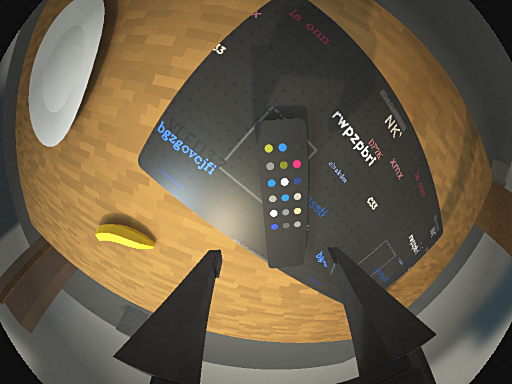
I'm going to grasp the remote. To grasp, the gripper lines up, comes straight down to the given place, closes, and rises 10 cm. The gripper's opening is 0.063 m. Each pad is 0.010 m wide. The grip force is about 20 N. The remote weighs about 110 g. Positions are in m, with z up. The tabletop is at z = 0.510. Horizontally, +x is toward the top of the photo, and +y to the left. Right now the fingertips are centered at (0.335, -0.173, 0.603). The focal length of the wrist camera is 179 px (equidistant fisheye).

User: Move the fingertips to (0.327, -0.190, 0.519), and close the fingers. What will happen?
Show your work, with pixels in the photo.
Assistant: Open fingertips: (253, 203) and (313, 203)
Their height above the table: 0.009 m
Way in: clear.
The fingers overlap it by 0.009 m from their tips.
Width at the pads: 0.045 m
Once gripped, the pads press on it about 5° from head-on.
Weight: about 110 g
Center of mass: (284, 204), 0.001 m horizontally from the middle of where it's gripped
The pads can hold that.
Answer: It's held firmly, and lifts cleanly.

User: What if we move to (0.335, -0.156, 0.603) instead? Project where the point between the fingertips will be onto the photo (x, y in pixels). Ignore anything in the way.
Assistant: (245, 255)

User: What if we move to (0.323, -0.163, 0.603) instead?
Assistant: (258, 268)
